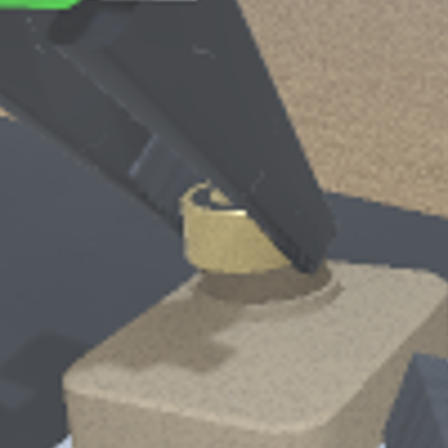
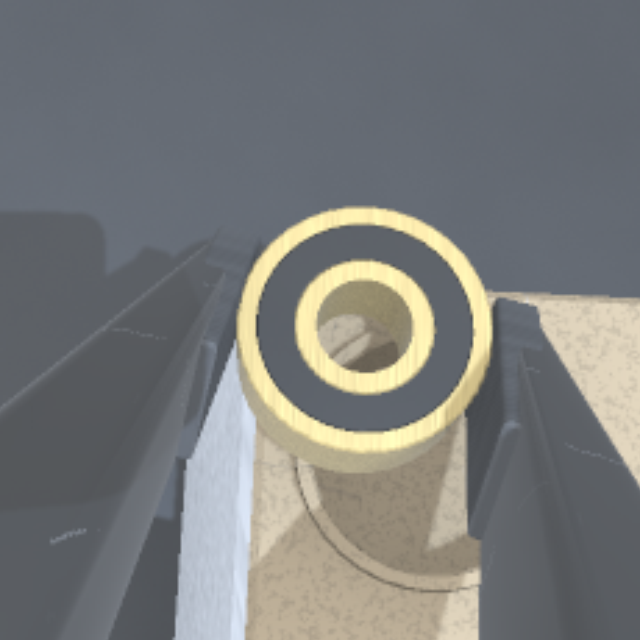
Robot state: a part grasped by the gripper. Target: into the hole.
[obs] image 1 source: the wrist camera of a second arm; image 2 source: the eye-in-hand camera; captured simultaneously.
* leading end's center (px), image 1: (247, 249)
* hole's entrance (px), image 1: (264, 277)
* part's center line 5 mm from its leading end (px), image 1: (246, 232)
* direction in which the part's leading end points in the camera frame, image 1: [0.14, 0.91, 0.38]
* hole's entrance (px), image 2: (432, 451)
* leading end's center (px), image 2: (354, 356)
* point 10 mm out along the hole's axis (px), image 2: (442, 437)
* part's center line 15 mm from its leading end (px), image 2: (364, 327)
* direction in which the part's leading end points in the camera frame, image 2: [0.02, 0.30, 0.95]
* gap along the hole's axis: 2 mm
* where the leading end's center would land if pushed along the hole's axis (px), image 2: (353, 360)
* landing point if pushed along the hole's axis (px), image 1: (248, 256)
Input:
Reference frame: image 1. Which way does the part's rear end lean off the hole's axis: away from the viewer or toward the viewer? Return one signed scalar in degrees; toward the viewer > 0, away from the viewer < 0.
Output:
1
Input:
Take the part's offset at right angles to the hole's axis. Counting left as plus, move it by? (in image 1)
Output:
-4 mm
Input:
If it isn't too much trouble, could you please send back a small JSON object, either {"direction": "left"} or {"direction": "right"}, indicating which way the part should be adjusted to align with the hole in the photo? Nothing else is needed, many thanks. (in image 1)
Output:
{"direction": "right"}
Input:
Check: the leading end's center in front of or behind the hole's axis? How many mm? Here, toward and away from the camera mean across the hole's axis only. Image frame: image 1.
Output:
behind, 16 mm
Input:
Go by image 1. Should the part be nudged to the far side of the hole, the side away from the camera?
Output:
No
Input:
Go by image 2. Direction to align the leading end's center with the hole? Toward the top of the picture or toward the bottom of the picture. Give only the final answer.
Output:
down
